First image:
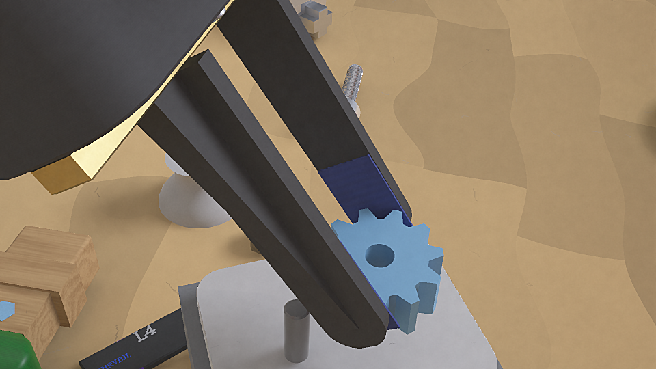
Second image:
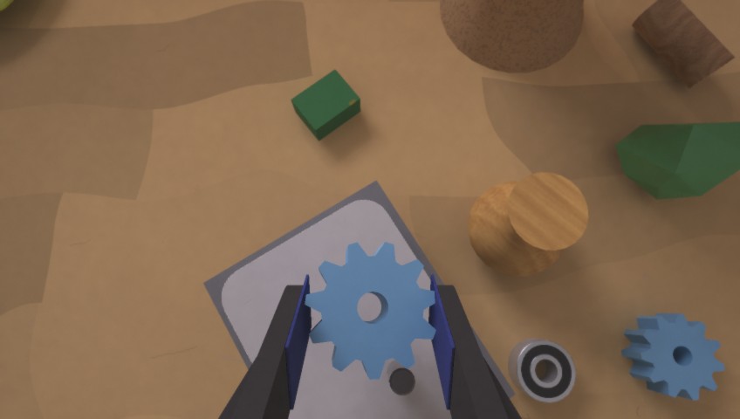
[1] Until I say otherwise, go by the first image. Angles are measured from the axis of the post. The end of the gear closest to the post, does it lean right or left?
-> It leans right.

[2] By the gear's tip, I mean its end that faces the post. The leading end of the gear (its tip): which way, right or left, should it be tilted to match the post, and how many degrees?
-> Left, 2°

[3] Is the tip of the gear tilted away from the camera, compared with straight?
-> Yes

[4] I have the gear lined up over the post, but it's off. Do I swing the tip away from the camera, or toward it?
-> Toward the camera.

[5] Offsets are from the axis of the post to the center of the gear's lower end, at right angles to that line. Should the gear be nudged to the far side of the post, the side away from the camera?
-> No

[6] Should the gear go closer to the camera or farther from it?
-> Closer

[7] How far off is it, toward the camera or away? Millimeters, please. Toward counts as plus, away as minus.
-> -6 mm

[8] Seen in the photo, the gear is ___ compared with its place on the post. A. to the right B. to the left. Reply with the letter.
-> A

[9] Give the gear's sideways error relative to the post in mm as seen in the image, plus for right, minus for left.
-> +23 mm

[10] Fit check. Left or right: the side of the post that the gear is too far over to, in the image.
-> Right
